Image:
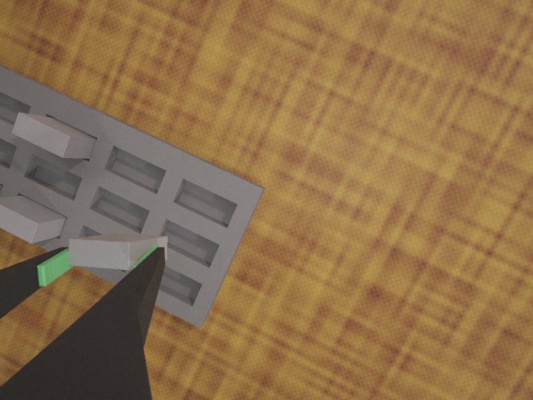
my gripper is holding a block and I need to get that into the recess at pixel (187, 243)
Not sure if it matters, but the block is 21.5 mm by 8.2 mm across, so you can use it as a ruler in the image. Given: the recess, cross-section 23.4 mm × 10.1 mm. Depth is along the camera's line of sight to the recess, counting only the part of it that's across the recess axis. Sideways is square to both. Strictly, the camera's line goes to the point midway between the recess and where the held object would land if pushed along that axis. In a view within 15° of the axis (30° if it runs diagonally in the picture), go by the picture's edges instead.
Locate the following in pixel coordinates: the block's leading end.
(140, 246)
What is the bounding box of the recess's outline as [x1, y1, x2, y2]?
[156, 218, 219, 268]
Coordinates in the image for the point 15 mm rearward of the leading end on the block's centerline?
(113, 251)
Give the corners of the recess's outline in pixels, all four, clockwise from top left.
(166, 218), (219, 244), (209, 268), (156, 241)
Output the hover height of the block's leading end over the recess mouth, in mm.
17.1
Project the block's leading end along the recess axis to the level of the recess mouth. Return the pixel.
(159, 238)
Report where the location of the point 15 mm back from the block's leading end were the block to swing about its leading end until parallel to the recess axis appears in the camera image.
(119, 255)
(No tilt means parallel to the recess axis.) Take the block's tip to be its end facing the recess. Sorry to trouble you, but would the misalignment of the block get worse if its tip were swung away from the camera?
No
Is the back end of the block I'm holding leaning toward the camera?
No.
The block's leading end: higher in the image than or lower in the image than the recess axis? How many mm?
6.7 mm higher
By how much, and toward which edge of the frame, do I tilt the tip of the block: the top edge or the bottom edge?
8° toward the top edge
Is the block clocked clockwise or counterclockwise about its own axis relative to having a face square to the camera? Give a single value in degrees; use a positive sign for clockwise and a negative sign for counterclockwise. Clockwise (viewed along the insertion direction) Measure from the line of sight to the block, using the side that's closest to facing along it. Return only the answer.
12
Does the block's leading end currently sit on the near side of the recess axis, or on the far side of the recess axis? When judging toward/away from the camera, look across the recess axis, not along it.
Far side
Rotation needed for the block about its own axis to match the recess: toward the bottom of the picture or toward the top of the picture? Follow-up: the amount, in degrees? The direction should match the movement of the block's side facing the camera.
24° down
